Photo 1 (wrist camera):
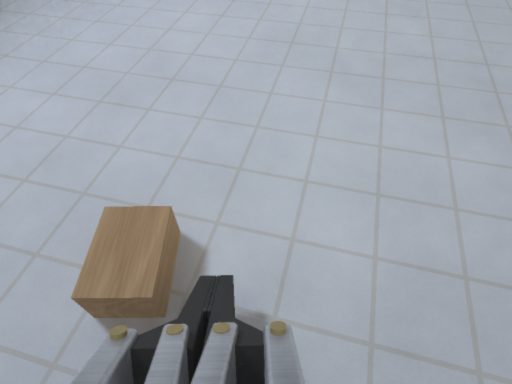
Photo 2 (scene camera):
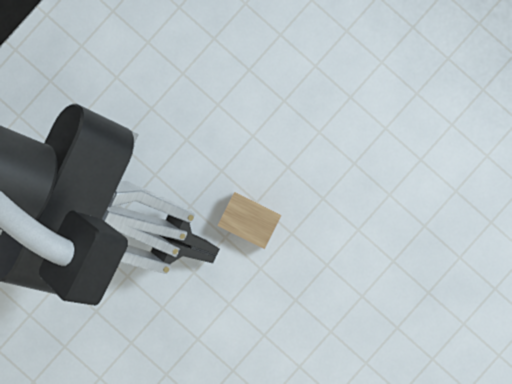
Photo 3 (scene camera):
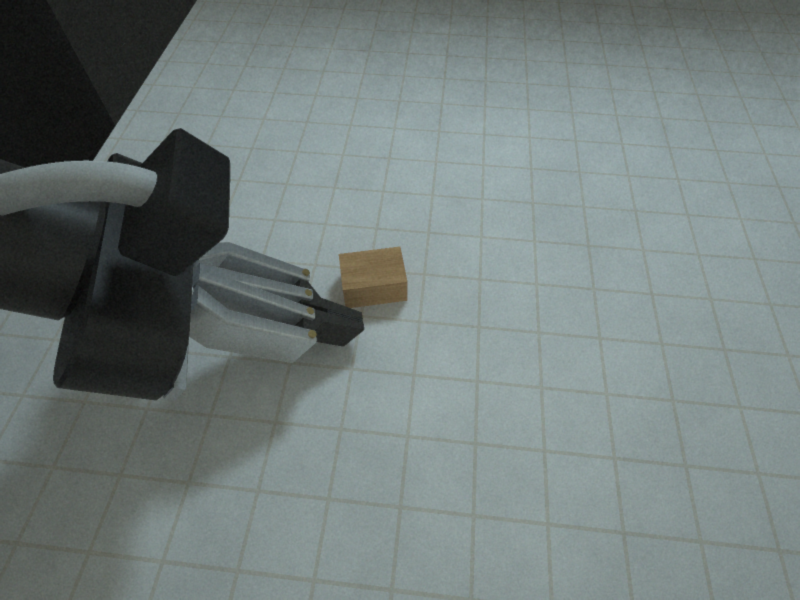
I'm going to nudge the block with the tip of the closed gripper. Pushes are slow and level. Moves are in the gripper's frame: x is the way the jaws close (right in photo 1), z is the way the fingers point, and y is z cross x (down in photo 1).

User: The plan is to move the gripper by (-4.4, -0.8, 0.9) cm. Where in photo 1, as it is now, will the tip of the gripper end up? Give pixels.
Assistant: (114, 277)

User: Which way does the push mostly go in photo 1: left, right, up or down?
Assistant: left

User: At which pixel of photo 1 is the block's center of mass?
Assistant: (134, 260)

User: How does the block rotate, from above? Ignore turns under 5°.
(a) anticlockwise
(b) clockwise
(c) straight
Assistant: b

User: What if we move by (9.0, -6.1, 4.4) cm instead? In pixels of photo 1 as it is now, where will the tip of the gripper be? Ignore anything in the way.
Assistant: (402, 137)

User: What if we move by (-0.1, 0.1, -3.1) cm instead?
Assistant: (204, 355)
